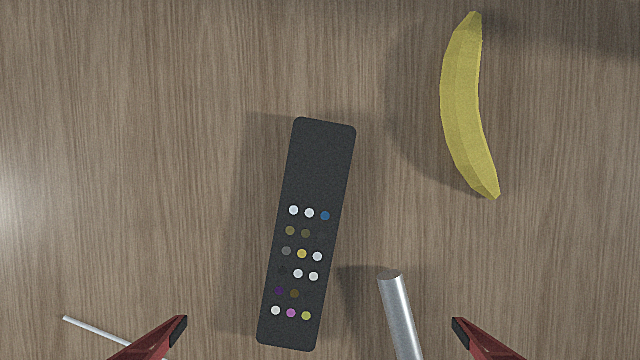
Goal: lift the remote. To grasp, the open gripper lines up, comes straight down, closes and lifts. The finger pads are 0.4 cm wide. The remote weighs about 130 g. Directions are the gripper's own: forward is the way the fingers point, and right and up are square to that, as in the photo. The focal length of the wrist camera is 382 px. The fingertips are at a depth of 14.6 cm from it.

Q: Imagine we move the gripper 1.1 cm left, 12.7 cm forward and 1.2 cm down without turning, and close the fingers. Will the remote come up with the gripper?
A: No

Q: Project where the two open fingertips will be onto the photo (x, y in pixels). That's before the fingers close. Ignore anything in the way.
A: (234, 252) and (375, 253)
